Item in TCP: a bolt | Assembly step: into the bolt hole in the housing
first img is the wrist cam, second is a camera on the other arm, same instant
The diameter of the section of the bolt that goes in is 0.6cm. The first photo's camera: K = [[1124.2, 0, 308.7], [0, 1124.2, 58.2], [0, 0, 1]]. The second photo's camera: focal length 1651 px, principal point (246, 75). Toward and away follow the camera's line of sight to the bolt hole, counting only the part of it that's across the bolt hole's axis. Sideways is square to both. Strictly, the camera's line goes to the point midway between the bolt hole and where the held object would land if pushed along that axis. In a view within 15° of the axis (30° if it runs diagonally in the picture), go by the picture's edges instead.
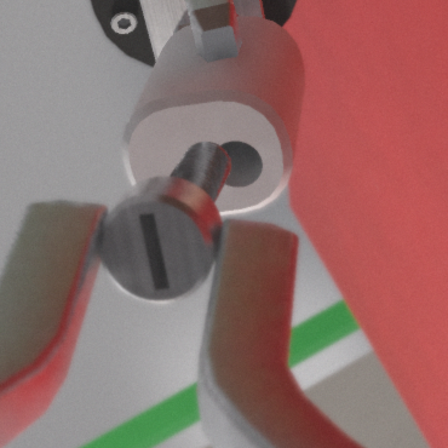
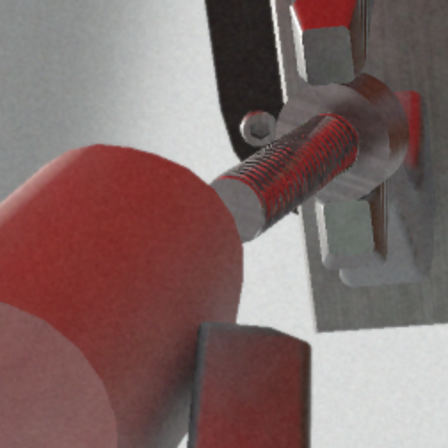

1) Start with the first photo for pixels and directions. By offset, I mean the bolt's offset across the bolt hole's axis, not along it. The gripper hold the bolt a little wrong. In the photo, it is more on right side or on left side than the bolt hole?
Left side
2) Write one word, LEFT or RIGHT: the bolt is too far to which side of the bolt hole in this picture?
LEFT
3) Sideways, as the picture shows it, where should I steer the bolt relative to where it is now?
Further right
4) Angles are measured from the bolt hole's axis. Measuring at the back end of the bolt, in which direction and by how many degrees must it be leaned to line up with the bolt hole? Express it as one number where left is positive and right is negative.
-5°
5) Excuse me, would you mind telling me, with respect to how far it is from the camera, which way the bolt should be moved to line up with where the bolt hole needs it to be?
Farther from the camera
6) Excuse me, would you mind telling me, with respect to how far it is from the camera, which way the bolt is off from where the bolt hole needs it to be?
Too near the camera
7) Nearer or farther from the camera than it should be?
nearer
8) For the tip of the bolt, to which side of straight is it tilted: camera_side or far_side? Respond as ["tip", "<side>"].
["tip", "far_side"]
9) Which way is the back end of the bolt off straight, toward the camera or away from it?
Toward the camera, by 8°.
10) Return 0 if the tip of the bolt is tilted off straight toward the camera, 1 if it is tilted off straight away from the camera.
1
